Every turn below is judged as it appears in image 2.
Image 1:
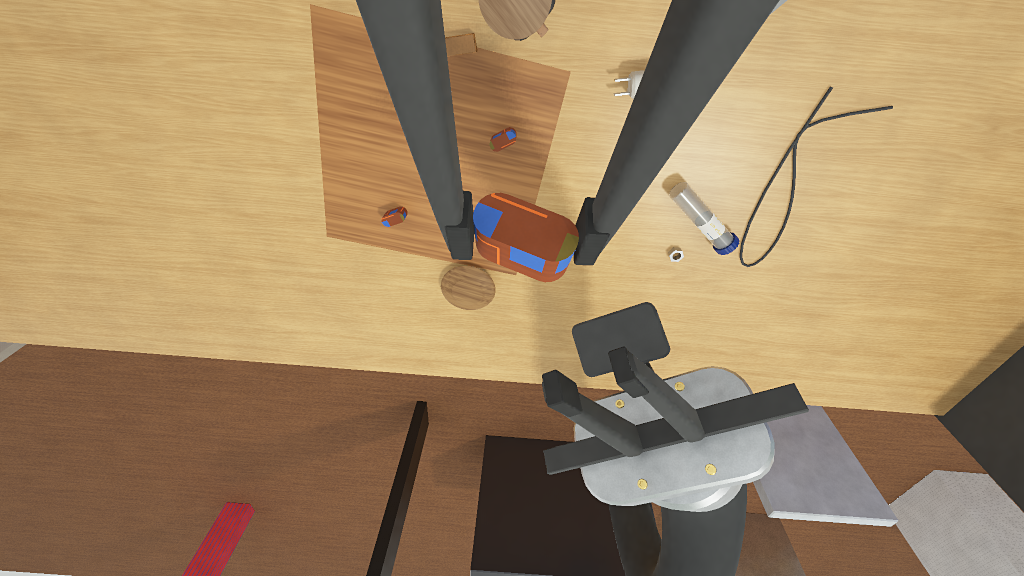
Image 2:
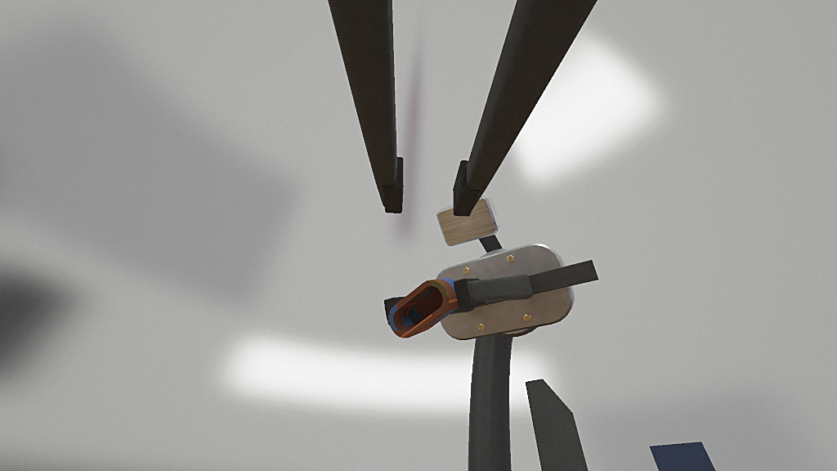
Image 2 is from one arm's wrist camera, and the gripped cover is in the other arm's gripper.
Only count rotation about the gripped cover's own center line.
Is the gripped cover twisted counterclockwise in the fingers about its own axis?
yes
